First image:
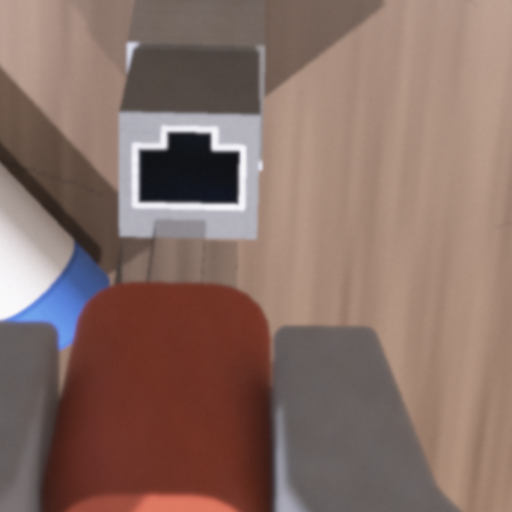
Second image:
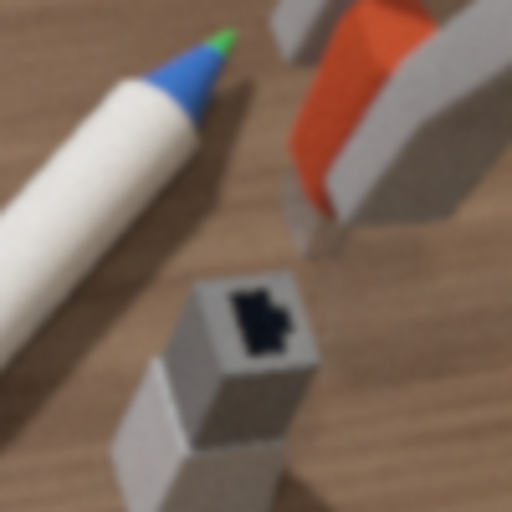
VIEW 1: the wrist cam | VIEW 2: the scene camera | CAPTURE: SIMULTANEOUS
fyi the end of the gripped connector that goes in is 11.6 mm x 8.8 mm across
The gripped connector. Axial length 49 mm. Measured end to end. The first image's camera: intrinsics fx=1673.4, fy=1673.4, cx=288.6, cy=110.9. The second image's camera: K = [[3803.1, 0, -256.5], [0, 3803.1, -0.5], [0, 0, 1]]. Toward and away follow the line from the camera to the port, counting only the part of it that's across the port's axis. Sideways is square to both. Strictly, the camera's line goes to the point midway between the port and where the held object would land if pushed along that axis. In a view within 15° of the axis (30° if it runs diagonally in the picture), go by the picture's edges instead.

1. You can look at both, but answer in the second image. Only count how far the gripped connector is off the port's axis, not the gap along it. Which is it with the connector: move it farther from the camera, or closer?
Move it closer to the camera, 0.6 mm.
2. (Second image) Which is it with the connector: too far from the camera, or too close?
Too far from the camera, 0.6 mm.
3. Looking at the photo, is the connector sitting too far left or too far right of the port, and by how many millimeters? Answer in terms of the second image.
Too far right, 0.8 mm
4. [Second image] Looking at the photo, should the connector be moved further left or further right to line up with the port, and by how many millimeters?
Further left, 0.8 mm
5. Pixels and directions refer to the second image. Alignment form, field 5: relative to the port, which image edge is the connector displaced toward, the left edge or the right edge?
Right edge
